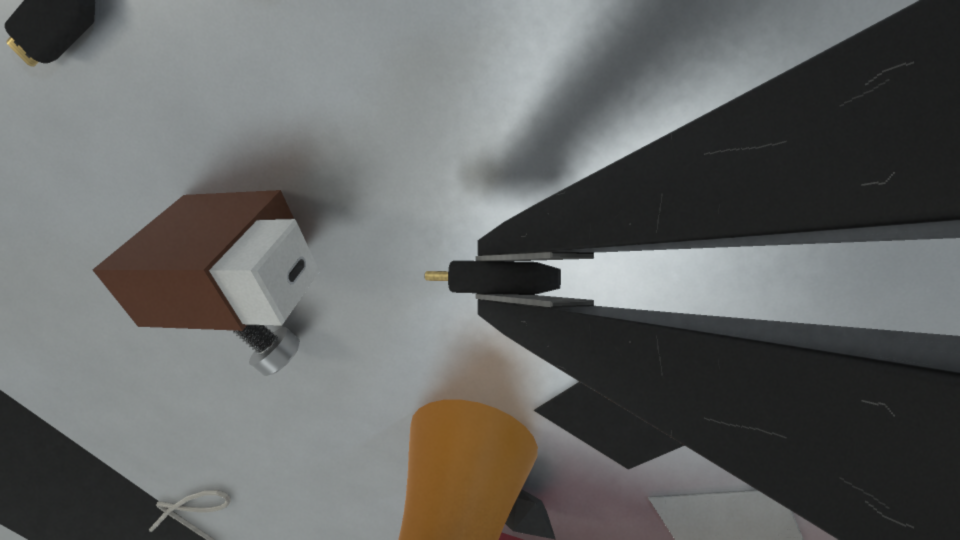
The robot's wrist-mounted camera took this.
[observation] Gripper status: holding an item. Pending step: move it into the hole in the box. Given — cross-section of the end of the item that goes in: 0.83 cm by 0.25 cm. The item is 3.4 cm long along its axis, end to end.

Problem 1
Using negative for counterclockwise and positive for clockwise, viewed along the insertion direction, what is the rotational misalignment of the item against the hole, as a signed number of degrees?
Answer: +39°
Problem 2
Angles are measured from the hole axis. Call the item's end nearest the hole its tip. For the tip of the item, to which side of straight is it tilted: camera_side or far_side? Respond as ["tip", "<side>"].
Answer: ["tip", "camera_side"]
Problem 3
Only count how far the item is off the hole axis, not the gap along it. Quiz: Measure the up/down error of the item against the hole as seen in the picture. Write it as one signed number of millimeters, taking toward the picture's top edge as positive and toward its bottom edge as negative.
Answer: -1 mm
